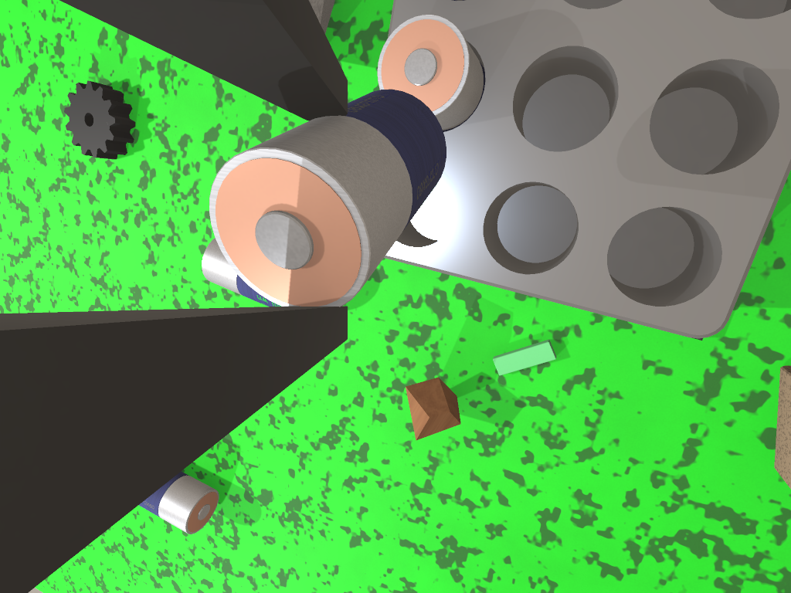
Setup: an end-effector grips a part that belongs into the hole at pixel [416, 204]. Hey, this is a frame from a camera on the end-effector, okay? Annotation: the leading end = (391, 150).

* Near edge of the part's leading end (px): (446, 155)
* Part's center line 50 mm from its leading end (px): (313, 216)
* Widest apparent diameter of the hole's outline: 86 px
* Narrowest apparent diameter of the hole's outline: 80 px
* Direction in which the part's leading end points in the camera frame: [0.31, -0.53, 0.79]
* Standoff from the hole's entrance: 53.5 mm
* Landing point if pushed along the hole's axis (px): (440, 165)
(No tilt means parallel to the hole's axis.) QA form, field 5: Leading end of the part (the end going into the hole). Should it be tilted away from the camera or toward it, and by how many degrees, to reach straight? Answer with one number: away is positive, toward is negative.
-4.6°
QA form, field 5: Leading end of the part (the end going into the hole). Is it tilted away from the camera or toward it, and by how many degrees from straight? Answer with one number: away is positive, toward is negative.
4.6°
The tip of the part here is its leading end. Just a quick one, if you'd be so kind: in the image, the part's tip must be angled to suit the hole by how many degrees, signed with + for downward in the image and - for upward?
+20.4°
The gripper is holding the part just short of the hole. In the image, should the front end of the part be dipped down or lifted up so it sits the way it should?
down
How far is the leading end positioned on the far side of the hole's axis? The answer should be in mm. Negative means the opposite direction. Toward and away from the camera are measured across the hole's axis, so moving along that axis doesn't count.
-7.8
